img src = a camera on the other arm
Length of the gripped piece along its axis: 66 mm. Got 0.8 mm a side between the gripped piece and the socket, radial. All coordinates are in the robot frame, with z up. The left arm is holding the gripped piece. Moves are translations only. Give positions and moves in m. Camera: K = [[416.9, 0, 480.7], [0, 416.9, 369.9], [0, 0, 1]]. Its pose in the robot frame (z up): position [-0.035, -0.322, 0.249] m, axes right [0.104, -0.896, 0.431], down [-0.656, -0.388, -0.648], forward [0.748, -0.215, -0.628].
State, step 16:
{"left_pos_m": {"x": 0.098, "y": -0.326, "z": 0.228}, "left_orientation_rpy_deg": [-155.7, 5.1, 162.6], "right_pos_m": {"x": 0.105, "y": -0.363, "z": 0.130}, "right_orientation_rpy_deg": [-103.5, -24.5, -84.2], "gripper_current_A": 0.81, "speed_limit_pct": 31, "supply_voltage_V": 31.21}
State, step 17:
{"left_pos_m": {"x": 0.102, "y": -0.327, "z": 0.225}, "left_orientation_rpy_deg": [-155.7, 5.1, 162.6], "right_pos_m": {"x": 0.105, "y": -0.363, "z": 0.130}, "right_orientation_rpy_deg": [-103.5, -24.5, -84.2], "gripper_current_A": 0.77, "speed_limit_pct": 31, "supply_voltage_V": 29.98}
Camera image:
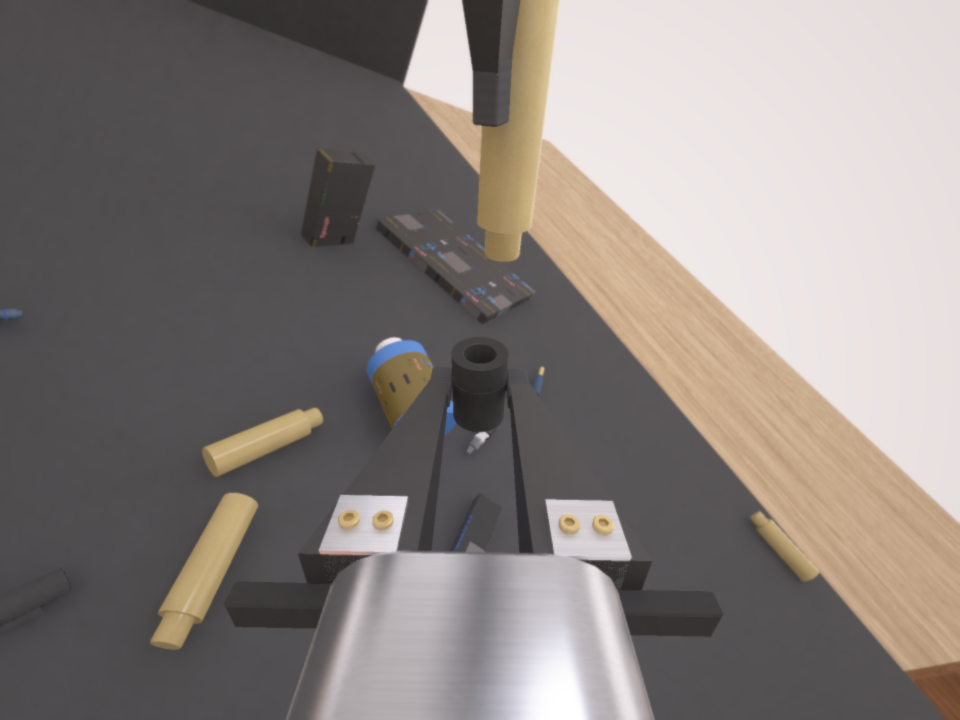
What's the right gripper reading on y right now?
-0.363 m
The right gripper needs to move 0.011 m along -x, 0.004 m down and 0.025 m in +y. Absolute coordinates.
{"x": 0.094, "y": -0.338, "z": 0.126}
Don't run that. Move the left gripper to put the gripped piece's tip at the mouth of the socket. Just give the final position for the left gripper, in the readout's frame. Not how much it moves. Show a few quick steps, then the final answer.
Now at {"x": 0.102, "y": -0.327, "z": 0.225}
Move by {"x": 0.000, "y": -0.012, "z": -0.043}
x: 0.102 + 0.000 = 0.102
y: -0.327 - 0.012 = -0.339
z: 0.225 - 0.043 = 0.182
Answer: {"x": 0.102, "y": -0.339, "z": 0.182}
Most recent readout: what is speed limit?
31%
